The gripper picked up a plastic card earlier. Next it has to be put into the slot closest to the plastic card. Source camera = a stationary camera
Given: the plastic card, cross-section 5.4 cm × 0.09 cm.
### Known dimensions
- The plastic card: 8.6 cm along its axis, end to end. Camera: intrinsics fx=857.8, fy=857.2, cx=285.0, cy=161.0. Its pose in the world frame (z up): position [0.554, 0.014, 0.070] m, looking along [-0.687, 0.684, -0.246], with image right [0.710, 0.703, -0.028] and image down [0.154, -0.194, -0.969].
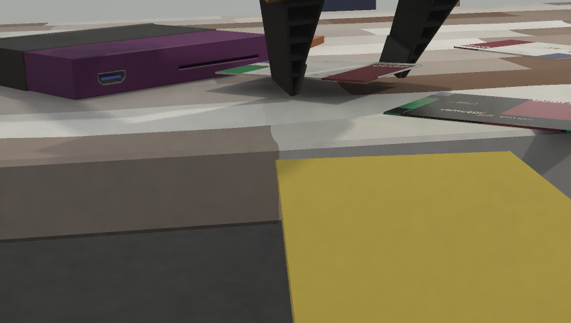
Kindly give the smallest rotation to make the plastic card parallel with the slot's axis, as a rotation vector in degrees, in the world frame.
[0, 1, -10]
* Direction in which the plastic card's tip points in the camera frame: [-0.81, -0.10, 0.58]

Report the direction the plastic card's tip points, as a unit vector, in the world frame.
[-0.99, -0.15, -0.02]
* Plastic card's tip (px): (249, 65)

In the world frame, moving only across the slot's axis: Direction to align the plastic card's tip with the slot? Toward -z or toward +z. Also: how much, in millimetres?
0.0 mm

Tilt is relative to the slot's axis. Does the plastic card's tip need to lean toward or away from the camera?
It needs to lean away from the camera.

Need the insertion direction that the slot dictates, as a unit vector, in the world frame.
[-1.00, 0.03, 0.00]
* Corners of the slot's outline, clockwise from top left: (181, 66), (257, 55), (257, 57), (181, 68)
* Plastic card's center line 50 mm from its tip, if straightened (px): (318, 73)
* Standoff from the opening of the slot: 23.0 mm
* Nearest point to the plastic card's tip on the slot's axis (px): (249, 65)
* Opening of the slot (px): (220, 61)

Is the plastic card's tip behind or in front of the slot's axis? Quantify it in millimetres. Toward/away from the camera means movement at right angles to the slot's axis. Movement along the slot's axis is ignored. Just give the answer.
0.0 mm

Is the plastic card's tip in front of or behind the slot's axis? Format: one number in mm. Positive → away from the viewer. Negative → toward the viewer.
0.0
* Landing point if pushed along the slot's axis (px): (220, 61)
